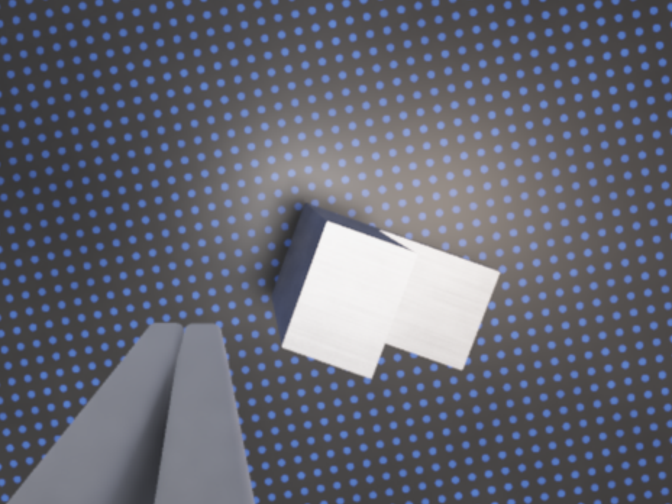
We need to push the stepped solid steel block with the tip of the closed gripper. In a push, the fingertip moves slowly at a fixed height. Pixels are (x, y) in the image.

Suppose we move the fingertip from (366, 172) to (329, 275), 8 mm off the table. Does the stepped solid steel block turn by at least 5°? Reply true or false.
true
